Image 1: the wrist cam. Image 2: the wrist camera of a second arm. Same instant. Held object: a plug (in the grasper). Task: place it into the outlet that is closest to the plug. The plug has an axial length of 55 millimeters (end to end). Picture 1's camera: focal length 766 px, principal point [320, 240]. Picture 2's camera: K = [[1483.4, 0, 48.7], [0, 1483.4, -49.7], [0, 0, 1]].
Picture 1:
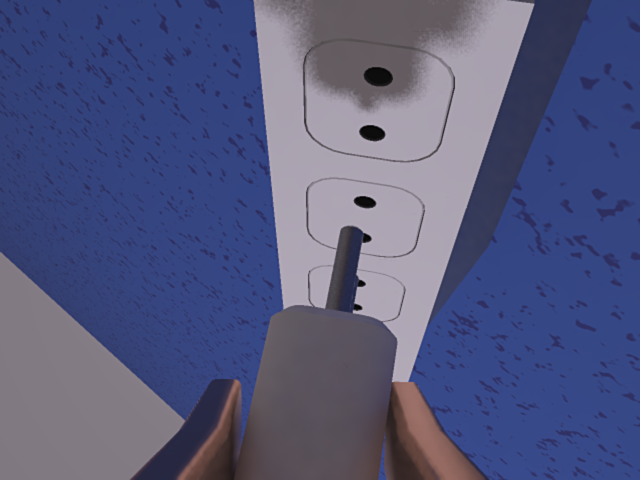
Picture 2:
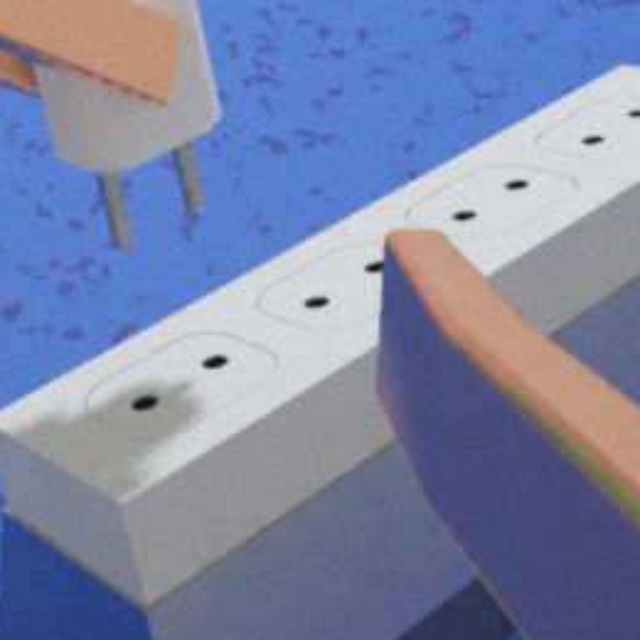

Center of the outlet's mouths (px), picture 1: [375, 106]
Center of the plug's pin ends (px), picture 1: [350, 253]
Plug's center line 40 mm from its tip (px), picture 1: [313, 455]
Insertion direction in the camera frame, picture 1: [0.18, -0.87, 0.47]
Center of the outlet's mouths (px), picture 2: [180, 382]
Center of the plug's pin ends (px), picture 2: [160, 227]
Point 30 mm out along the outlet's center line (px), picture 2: [148, 250]
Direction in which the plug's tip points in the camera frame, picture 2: [0.23, 0.95, 0.20]
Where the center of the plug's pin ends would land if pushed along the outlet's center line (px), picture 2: [195, 372]
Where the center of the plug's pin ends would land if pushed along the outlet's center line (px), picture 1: [375, 119]
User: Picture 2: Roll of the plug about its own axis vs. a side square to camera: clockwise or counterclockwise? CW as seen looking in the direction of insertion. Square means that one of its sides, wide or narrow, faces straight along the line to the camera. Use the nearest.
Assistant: Counterclockwise
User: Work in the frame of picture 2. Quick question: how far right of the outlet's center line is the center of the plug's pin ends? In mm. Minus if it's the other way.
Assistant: 4
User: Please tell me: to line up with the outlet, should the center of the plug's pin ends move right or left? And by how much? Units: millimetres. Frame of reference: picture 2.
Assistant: Left, 4 mm
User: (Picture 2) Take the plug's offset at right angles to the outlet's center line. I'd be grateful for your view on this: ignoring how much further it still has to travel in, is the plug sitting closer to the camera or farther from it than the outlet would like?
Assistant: farther
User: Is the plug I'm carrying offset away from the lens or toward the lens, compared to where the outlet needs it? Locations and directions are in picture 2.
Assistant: It's offset away from the lens.
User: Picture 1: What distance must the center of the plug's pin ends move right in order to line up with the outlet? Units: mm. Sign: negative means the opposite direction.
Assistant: -1
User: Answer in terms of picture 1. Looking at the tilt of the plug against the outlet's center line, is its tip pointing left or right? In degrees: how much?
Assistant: 0°
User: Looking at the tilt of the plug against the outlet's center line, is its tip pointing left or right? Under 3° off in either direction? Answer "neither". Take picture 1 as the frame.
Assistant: neither
